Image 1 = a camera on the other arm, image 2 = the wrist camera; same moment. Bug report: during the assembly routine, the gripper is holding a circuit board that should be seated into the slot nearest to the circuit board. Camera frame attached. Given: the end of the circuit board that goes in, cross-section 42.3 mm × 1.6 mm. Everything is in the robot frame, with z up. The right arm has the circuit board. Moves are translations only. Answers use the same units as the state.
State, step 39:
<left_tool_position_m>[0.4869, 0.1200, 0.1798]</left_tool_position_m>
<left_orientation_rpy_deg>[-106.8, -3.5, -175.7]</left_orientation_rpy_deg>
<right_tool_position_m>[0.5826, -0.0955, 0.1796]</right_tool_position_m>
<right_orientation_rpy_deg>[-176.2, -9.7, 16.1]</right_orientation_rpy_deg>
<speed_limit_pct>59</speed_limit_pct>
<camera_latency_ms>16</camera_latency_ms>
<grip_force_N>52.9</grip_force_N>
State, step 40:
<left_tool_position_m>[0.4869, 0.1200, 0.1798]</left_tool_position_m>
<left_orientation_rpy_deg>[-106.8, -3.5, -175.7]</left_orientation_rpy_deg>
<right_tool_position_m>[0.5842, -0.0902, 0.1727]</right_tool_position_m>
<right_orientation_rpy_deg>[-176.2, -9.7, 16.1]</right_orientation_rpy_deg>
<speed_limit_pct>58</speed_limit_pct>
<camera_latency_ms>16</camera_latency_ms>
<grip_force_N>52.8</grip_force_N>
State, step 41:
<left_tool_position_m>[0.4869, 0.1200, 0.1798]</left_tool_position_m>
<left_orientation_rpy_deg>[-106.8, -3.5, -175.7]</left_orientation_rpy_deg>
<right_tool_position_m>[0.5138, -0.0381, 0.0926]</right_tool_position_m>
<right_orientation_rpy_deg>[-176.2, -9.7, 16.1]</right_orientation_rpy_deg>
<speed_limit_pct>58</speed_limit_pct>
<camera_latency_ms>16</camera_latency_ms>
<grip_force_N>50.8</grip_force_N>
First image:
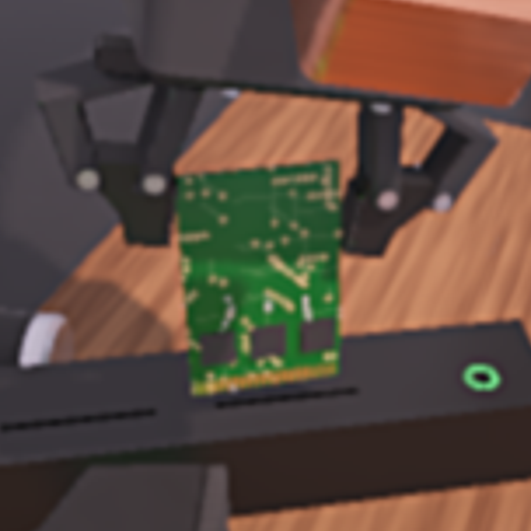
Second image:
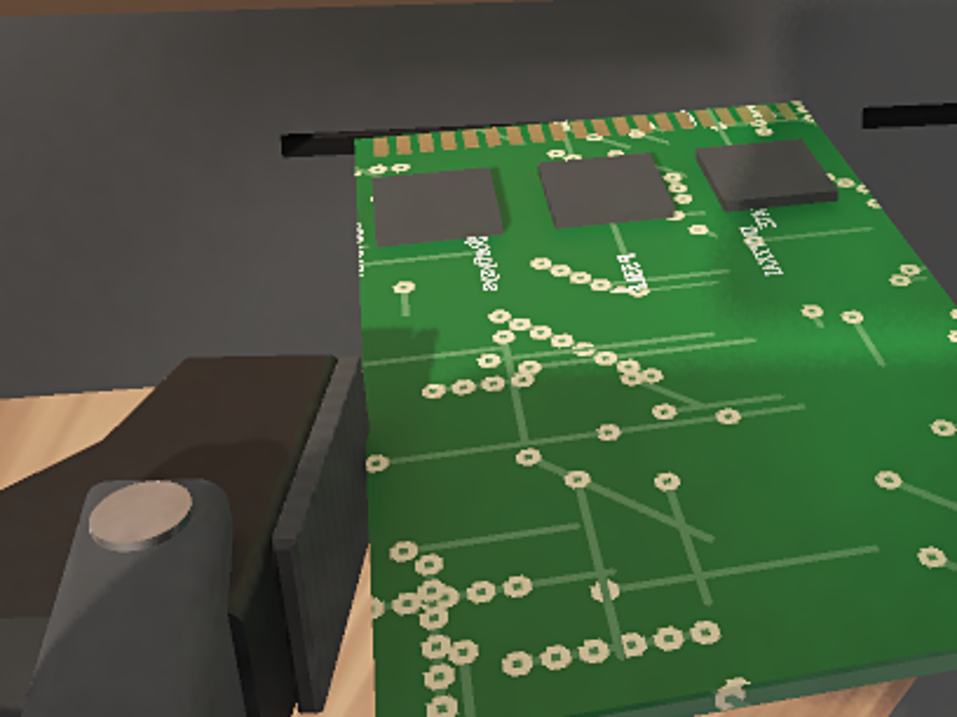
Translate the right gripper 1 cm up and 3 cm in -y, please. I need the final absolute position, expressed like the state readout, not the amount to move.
[0.5138, -0.0681, 0.1026]
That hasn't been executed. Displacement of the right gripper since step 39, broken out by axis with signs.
[-0.0688, 0.0574, -0.0870]
